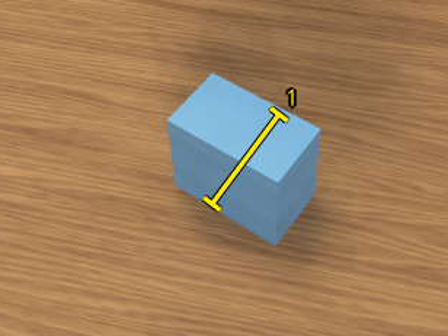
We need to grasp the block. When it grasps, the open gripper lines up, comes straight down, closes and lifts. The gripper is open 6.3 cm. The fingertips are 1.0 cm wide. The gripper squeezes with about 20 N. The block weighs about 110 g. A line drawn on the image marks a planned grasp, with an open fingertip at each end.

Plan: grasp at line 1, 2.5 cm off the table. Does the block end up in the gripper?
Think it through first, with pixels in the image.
Open fingertips: (212, 203) and (279, 114)
Way in: clear.
The fingers overlap it by 2.8 cm from their tips.
Width at the pads: 3.5 cm
Once gripped, the pads press on it head-on.
Weight: about 110 g
Center of mass: (243, 158), 0.1 cm horizontally from the middle of where it's gripped
The pads can hold that.
Answer: Yes
